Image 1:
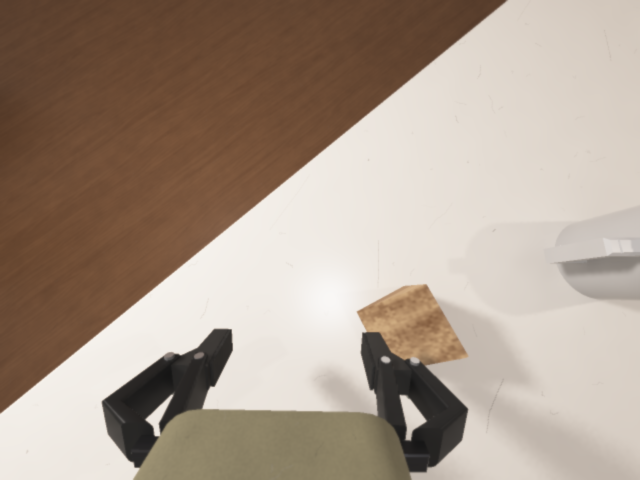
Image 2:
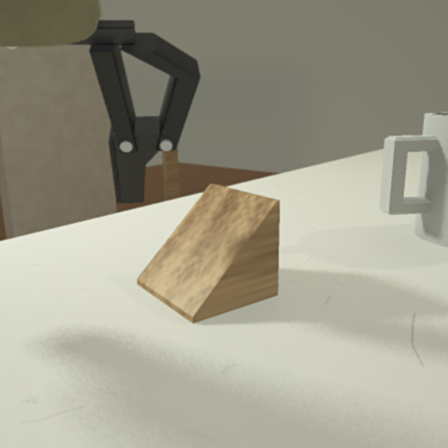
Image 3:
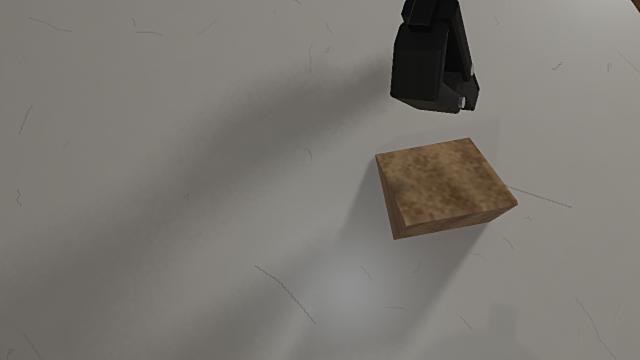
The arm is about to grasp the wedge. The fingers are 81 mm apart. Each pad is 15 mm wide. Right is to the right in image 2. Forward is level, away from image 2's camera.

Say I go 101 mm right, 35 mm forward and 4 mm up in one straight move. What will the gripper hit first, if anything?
Nothing
